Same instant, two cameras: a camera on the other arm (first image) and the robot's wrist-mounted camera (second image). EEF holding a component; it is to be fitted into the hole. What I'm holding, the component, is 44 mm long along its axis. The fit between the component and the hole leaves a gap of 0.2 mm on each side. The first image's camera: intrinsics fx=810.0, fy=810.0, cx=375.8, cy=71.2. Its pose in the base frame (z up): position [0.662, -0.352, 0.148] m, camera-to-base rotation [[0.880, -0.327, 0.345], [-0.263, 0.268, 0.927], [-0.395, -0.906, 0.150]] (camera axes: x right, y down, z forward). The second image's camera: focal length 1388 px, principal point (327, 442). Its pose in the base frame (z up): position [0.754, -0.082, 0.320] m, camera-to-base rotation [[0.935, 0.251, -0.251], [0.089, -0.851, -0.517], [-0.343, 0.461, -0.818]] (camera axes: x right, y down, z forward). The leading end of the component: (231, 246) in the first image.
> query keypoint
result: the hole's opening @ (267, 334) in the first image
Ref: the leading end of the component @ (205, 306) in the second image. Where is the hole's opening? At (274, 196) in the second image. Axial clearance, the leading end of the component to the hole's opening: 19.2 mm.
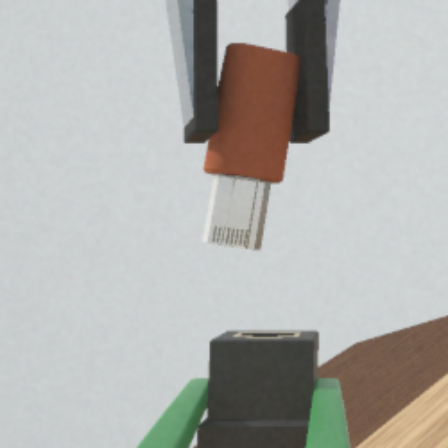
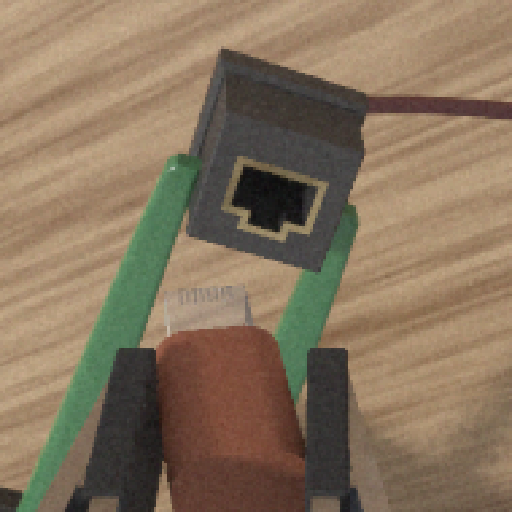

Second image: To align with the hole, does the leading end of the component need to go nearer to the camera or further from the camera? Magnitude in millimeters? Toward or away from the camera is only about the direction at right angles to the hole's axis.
8.7 mm nearer

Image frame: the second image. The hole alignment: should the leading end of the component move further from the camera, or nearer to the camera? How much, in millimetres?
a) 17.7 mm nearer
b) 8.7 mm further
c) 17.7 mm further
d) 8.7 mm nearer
d

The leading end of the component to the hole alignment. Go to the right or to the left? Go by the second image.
right

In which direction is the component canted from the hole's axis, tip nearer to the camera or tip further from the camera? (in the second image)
nearer

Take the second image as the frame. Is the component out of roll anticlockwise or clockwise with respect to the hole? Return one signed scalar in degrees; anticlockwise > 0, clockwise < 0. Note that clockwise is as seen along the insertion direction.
19

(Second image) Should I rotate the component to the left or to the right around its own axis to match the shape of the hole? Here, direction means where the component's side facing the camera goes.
right

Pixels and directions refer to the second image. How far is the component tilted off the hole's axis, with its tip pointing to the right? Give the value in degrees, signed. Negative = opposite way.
-7
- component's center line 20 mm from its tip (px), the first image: (246, 155)
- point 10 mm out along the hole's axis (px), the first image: (269, 288)
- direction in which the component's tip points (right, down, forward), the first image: [-0.13, 0.97, -0.23]
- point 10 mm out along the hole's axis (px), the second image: (275, 225)
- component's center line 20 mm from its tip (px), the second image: (220, 384)
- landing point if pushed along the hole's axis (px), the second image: (207, 246)
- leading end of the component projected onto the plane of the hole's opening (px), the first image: (227, 339)
